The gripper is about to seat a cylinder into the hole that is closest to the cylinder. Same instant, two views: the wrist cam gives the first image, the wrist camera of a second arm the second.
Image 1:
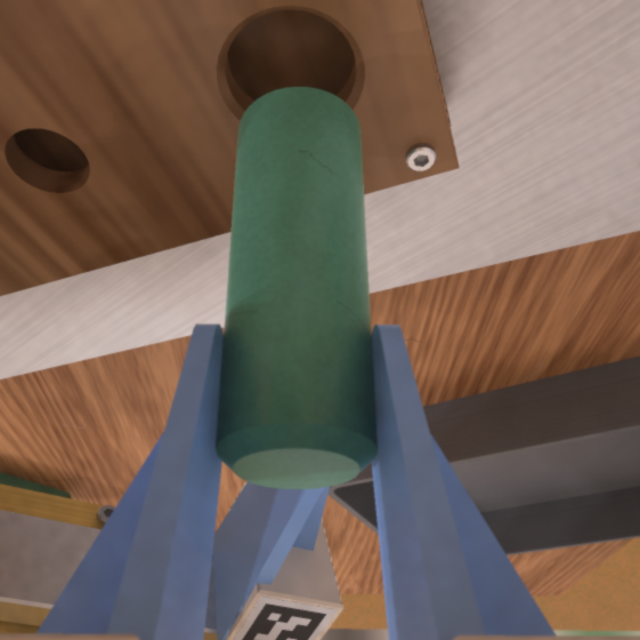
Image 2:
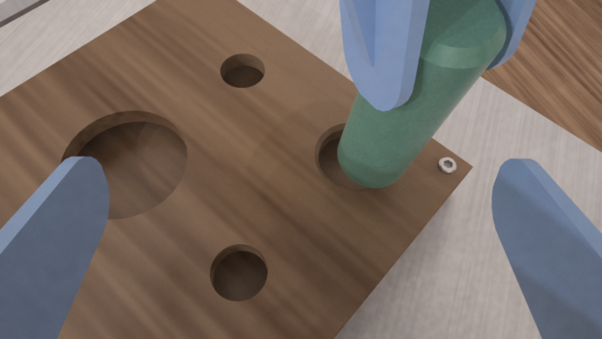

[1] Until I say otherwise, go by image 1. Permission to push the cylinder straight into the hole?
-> Not yet. Tilt the cylinder's back end 6° toward the camera, pivoting on its leading end. Shift the cylinder 1 mm left and 5 mm toward the camera. Then slide it straight in.
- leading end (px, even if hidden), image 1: (299, 127)
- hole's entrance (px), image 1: (290, 78)
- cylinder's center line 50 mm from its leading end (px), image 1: (296, 445)
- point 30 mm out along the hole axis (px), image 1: (288, 225)
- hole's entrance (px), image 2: (353, 155)
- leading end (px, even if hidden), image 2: (370, 158)
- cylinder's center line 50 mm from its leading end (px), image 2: (445, 23)
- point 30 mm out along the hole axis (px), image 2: (375, 85)
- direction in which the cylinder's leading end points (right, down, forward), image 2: [-0.08, 0.39, 0.92]
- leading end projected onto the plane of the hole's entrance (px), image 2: (366, 167)
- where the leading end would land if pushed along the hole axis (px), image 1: (299, 106)
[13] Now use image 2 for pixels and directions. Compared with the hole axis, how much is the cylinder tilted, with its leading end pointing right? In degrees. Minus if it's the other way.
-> -4
